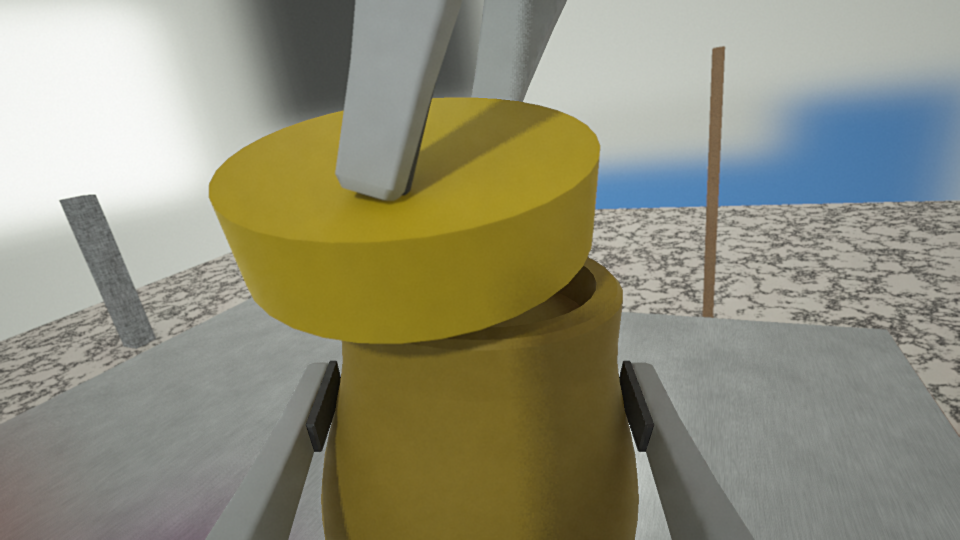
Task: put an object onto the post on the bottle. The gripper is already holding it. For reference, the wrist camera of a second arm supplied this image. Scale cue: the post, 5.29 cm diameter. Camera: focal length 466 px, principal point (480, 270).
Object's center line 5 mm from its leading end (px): (418, 203)
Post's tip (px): (479, 275)
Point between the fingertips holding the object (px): (435, 197)
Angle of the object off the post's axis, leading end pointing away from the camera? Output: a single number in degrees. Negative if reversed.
14
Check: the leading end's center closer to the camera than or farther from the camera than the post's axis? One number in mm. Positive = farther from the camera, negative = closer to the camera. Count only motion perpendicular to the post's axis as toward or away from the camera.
-4.7
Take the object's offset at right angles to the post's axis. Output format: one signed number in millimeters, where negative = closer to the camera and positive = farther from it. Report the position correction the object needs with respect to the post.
4.7
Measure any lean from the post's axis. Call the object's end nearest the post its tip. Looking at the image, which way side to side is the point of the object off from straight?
Right
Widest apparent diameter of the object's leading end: 349 px
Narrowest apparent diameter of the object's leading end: 174 px
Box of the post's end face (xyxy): [343, 237, 616, 339]
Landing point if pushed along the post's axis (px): (424, 285)
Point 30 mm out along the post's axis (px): (479, 108)
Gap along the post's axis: 10.5 mm
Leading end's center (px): (422, 229)
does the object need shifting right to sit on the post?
yes
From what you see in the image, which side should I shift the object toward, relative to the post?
The right
